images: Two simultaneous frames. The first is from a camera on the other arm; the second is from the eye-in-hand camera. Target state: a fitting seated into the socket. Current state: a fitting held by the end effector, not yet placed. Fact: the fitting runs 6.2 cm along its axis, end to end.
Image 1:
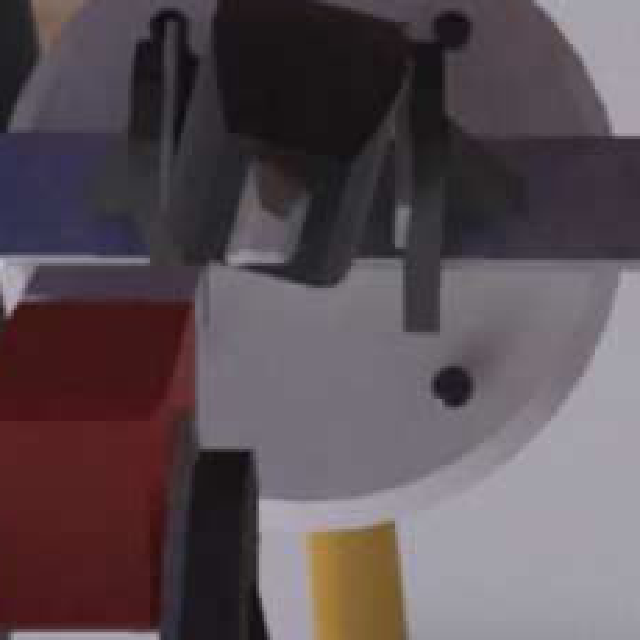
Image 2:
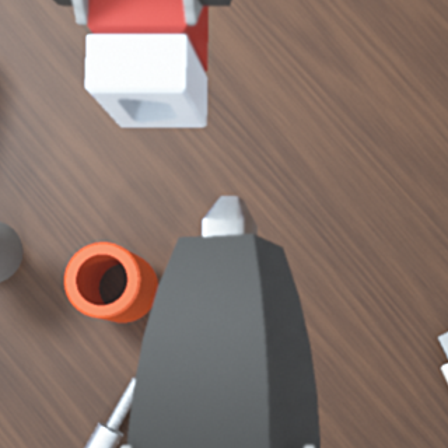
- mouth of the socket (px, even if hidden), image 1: [124, 363]
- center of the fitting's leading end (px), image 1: [267, 233]
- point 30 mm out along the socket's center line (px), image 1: [171, 229]
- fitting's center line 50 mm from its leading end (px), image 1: [297, 76]
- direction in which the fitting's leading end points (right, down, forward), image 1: [0.00, 0.24, -0.97]
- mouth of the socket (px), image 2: [149, 111]
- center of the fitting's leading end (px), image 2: [233, 198]
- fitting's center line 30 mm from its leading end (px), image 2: [229, 438]
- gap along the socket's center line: 9.3 mm
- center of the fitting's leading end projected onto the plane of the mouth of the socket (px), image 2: [234, 126]
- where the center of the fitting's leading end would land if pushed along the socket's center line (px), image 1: [259, 276]
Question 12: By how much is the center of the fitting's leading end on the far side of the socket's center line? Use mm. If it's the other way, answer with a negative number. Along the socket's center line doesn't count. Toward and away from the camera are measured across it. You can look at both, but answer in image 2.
4.6
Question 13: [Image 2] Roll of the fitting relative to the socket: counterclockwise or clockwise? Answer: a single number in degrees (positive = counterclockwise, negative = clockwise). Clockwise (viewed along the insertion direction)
15
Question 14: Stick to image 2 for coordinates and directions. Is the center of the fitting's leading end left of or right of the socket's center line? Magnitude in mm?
right, 10.3 mm
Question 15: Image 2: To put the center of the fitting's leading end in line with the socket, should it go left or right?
left
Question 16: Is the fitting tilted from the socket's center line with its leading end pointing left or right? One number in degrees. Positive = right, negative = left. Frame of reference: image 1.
0
